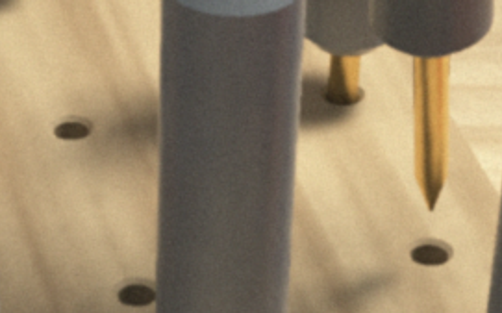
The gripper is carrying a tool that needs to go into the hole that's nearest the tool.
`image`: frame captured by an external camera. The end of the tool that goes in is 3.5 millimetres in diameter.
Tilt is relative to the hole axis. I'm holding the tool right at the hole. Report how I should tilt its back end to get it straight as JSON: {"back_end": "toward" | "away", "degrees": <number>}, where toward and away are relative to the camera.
{"back_end": "away", "degrees": 10}
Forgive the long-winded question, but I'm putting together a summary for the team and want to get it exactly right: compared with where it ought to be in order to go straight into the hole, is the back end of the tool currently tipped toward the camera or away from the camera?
Toward
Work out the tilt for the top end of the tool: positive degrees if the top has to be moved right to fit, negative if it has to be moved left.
+4°
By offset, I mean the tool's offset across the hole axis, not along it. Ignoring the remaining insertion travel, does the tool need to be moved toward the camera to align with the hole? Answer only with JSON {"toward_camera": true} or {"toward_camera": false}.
{"toward_camera": false}
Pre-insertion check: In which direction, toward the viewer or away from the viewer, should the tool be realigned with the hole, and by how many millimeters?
Away from the viewer, 2.4 mm
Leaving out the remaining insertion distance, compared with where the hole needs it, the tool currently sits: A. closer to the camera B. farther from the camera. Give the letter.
A
